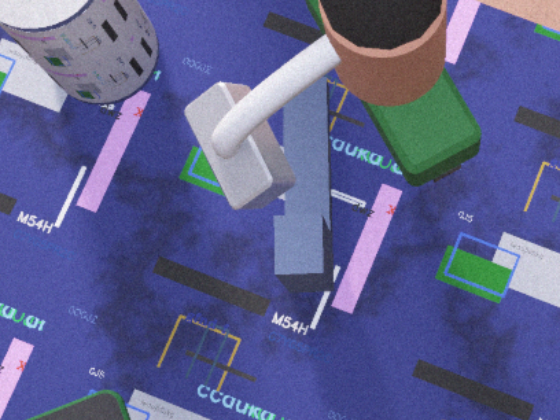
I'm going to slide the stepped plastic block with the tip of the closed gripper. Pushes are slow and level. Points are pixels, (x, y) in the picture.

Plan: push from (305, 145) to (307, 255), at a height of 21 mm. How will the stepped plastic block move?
It slides along with almost no turn.
